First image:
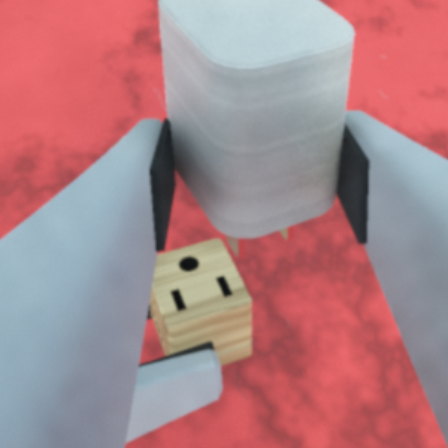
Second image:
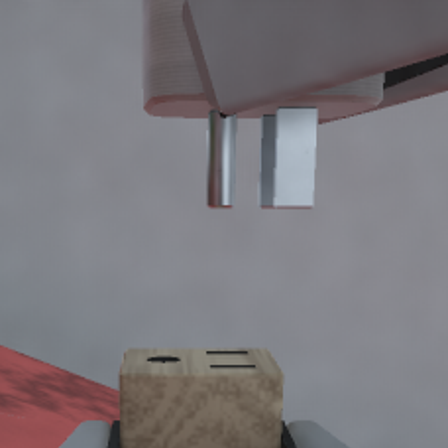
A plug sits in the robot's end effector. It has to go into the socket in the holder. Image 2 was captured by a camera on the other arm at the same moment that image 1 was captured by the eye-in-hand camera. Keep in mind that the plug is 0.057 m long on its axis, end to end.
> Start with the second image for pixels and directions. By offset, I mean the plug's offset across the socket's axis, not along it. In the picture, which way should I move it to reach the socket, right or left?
left

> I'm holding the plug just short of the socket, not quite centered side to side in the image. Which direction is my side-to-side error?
Rightward.

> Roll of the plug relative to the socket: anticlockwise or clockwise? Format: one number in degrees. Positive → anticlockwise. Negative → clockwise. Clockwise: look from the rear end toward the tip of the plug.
+5.6

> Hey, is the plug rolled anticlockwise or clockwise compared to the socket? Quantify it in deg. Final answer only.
5.6 degrees anticlockwise

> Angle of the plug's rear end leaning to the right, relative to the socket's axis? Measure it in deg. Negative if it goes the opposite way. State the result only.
-0.1

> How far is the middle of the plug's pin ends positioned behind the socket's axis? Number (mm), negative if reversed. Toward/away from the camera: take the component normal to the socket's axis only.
+12.6

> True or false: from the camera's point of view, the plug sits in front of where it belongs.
False
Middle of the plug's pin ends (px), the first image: x=249, y=227
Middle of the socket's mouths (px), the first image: x=195, y=279
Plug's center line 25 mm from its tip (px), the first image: x=250, y=144
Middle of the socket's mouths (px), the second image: x=199, y=359
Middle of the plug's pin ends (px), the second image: x=254, y=208
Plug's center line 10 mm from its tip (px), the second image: x=256, y=145
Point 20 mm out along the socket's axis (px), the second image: x=200, y=234
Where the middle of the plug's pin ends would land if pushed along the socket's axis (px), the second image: x=250, y=347
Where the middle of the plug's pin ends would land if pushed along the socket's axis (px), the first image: x=250, y=292

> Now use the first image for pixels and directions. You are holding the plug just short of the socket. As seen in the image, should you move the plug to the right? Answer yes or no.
No

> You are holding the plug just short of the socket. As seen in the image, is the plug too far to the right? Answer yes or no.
Yes
